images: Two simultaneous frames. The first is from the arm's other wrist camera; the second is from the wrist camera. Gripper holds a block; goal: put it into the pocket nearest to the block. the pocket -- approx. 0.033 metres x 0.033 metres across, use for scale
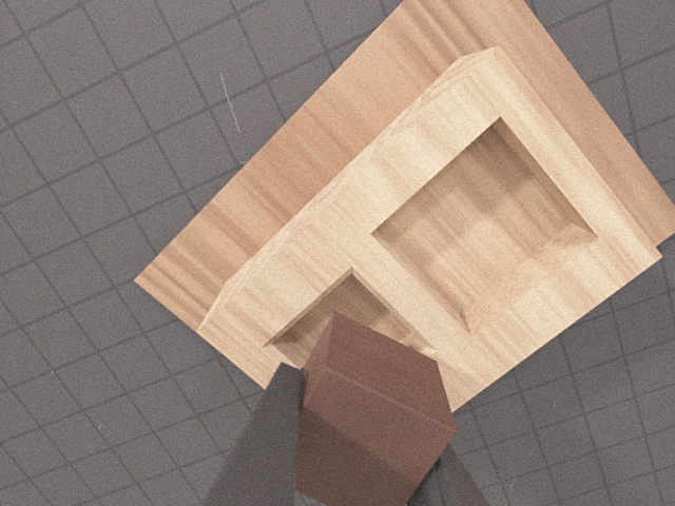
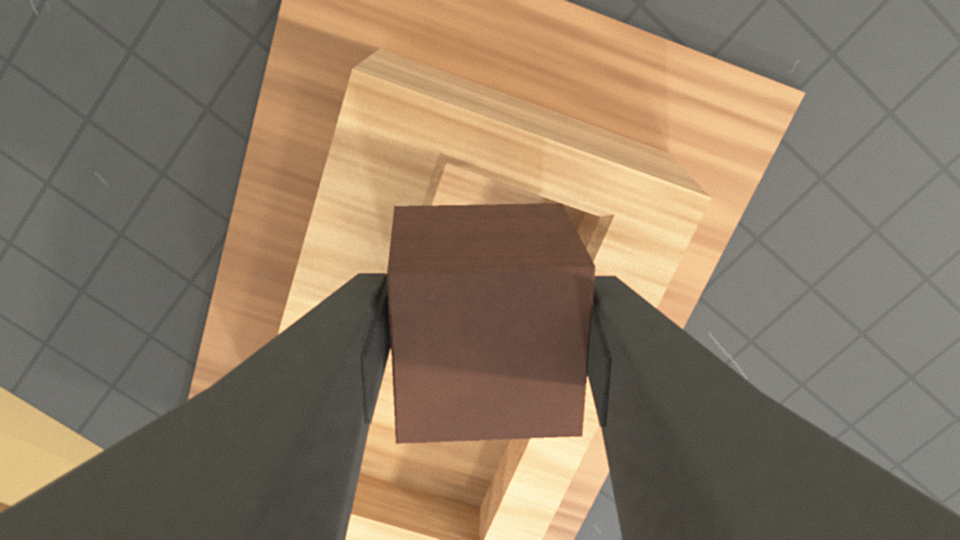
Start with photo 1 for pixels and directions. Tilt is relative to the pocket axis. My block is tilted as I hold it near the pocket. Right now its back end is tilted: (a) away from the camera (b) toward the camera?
b

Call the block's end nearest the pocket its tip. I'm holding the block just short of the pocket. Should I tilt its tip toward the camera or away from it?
Toward the camera.

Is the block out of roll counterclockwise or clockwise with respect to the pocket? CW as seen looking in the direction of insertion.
Counterclockwise

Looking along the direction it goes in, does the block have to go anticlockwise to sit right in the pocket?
No

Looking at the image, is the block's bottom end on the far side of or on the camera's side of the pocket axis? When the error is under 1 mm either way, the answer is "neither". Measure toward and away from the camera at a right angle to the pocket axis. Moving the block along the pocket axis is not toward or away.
Far side

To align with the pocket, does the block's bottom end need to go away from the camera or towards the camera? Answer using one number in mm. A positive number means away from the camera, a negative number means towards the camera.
-3

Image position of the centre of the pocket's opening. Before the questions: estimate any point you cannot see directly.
(349, 349)

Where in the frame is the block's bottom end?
(359, 379)

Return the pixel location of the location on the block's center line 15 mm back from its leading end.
(358, 413)

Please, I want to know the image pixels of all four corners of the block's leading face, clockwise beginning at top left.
(335, 311), (434, 360), (381, 443), (287, 398)

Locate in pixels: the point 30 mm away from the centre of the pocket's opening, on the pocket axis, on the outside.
(352, 416)

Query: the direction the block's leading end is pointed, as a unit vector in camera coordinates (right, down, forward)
[0.06, -0.27, 0.96]

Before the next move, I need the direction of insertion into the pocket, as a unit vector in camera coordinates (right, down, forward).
[0.00, -0.33, 0.94]

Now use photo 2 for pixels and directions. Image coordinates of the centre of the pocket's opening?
(496, 265)

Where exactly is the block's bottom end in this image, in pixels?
(478, 279)

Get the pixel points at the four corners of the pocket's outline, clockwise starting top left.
(445, 165), (601, 219), (541, 356), (396, 309)

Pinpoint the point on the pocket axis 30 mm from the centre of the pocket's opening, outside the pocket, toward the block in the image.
(497, 333)

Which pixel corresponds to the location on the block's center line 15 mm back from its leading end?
(484, 316)

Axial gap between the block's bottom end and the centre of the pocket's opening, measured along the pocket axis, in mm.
11 mm

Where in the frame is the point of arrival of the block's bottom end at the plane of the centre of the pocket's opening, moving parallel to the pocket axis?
(478, 258)

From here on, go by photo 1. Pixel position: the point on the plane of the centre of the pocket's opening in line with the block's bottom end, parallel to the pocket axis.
(357, 357)

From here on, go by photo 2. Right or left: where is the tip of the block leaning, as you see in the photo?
left

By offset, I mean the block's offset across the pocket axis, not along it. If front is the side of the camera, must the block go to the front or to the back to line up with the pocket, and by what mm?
To the back, 2 mm.

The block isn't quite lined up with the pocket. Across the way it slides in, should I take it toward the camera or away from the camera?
away
